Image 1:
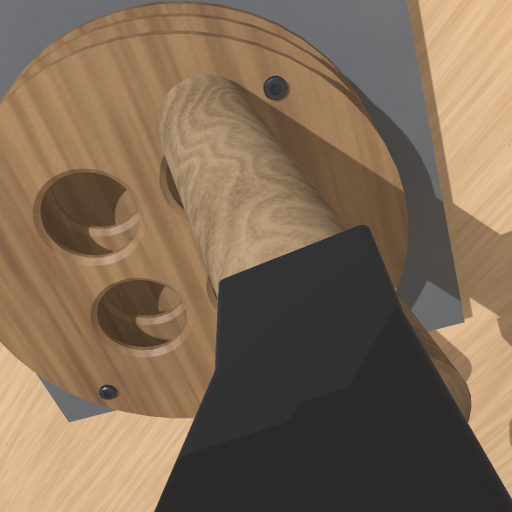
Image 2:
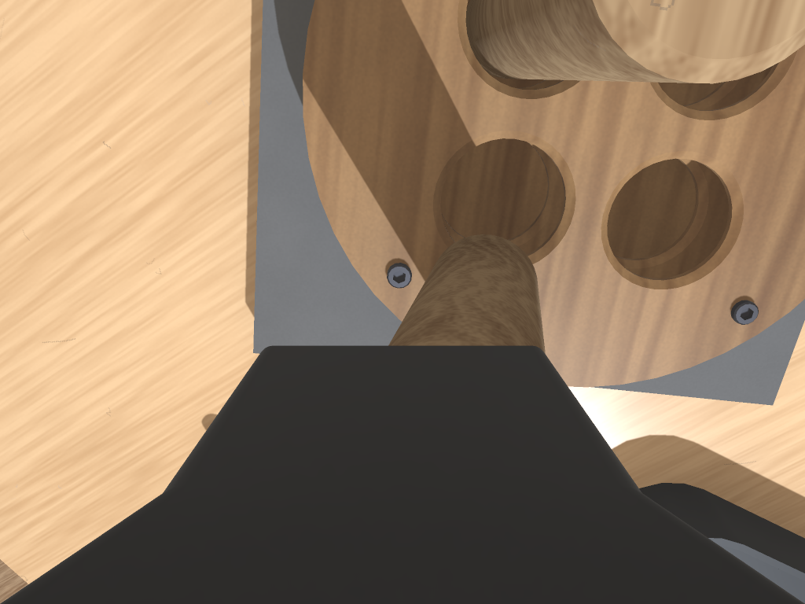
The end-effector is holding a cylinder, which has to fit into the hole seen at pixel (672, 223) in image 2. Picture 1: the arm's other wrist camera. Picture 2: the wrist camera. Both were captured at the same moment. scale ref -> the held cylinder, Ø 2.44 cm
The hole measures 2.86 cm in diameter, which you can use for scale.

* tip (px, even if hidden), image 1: (202, 119)
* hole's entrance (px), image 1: (89, 219)
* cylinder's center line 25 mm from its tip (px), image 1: (224, 158)
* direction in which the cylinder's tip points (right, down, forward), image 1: [-0.17, -0.53, 0.83]
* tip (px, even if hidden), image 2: (483, 284)
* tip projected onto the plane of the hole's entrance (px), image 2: (482, 280)
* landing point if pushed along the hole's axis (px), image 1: (202, 115)
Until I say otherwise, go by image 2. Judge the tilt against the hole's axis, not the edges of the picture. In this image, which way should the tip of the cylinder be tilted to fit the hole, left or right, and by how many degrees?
Left, 11 degrees
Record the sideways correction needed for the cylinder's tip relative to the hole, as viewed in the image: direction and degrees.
Left, 11°
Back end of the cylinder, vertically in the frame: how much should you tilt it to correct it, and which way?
3°, down
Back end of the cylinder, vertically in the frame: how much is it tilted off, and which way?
3°, up
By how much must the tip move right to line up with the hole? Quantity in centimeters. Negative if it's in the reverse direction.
4.28
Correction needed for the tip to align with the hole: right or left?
right
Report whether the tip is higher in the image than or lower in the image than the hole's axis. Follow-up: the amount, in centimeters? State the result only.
1.39 cm lower
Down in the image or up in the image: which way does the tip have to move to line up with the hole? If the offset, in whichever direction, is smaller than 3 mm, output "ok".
up
